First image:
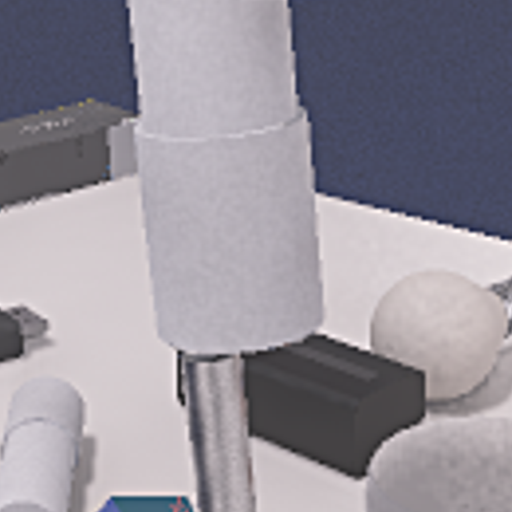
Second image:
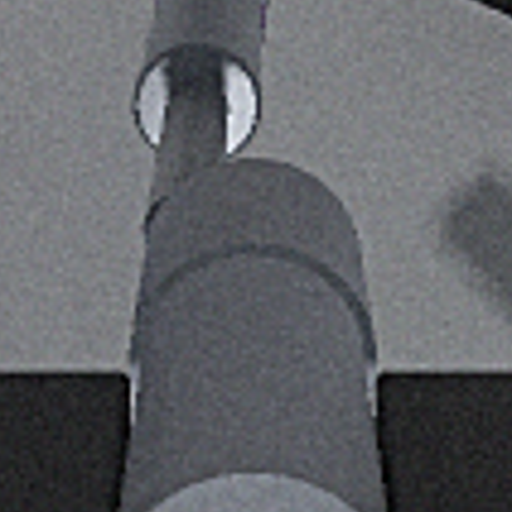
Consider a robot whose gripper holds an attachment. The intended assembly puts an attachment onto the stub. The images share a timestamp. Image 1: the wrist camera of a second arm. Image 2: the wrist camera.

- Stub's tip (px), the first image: [209, 347]
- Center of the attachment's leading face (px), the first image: [241, 326]
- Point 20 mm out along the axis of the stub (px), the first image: [189, 164]
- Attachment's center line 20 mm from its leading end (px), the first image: [221, 136]
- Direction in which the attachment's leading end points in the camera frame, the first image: [0.10, 0.91, 0.39]
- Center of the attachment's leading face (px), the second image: [252, 260]
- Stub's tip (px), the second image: [181, 231]
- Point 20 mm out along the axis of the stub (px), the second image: [171, 316]
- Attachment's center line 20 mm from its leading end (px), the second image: [252, 351]
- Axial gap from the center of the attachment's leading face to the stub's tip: 3.6 mm
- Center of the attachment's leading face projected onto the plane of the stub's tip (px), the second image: [253, 245]
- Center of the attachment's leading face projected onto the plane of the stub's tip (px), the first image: [244, 359]
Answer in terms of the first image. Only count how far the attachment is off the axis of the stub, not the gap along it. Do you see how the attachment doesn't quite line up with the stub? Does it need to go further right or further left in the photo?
It needs to go further left.
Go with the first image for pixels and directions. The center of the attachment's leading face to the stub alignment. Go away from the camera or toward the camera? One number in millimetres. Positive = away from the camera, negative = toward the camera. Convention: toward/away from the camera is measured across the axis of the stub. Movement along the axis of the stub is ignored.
4.8
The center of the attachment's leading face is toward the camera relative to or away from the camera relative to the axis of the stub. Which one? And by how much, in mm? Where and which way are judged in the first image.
4.8 mm toward
